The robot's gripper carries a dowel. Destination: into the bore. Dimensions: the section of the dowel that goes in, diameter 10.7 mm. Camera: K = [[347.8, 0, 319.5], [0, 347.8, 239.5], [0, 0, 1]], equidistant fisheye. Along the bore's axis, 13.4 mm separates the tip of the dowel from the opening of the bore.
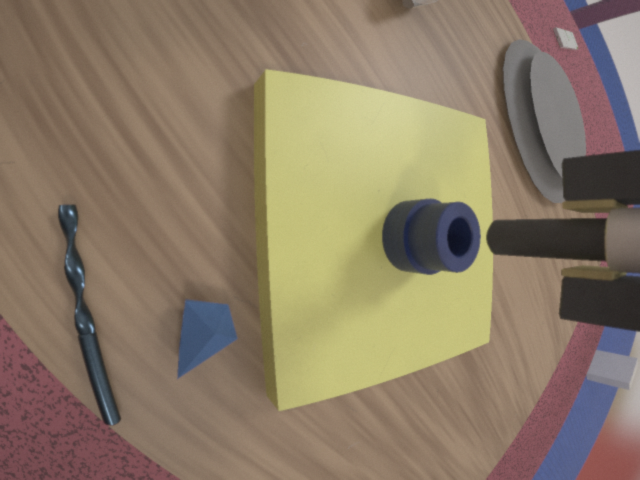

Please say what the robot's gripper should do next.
It's lined up and straight, so push it straight in.
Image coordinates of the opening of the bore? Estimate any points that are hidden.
[460, 237]
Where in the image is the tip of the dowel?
[492, 237]
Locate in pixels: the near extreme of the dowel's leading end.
[486, 237]
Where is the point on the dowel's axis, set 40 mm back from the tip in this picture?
[616, 240]
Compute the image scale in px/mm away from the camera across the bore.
1.9
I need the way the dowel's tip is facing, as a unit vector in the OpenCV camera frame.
[-0.46, -0.02, 0.89]
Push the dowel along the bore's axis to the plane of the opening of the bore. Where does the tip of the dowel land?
[460, 236]
